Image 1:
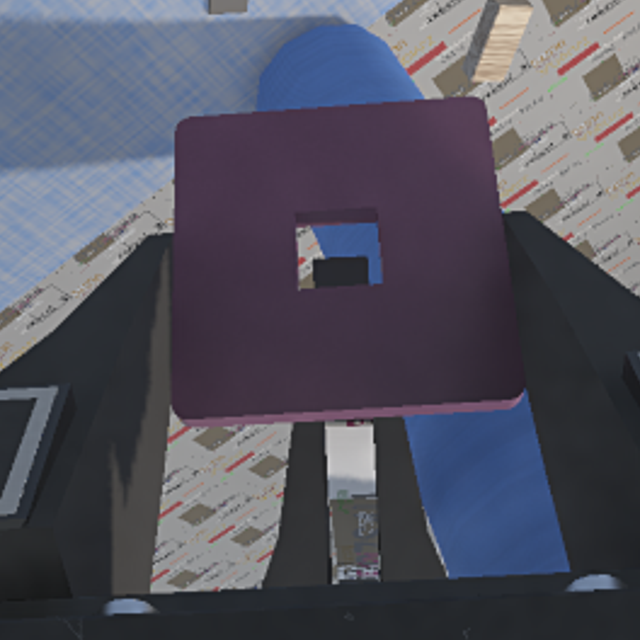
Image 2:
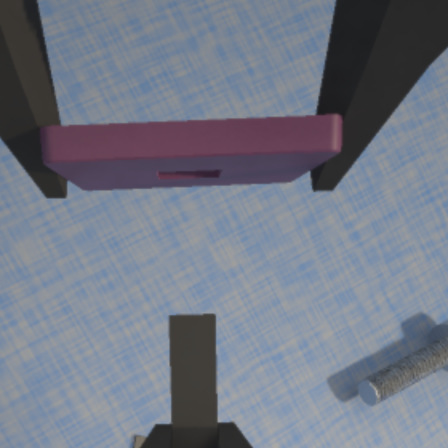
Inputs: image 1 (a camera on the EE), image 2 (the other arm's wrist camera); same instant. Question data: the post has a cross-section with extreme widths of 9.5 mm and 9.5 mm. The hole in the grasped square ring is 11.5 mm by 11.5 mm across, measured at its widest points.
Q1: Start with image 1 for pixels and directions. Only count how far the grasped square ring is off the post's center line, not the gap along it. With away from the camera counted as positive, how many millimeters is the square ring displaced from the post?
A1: -13 mm

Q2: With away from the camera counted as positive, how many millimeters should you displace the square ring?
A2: 13 mm

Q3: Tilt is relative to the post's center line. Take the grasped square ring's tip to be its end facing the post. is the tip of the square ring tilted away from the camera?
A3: yes
